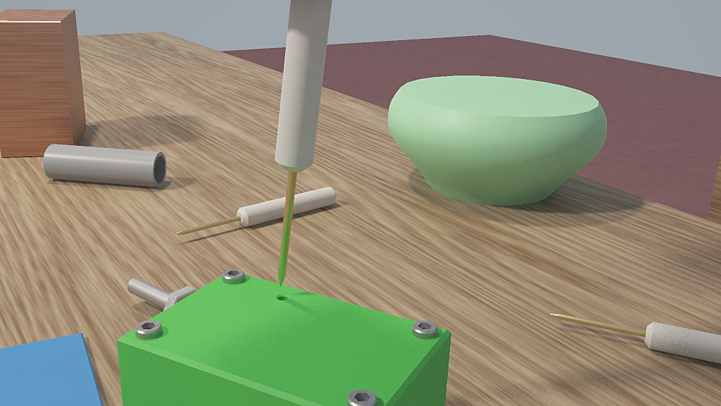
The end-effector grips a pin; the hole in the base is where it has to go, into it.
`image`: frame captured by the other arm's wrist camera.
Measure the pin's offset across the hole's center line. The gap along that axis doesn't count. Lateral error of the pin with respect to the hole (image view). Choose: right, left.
Left
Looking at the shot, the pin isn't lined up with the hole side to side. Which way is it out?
Left
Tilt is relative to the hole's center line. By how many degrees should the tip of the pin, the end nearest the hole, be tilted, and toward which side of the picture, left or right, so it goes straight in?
6° to the right
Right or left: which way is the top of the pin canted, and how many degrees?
Right, 6 degrees
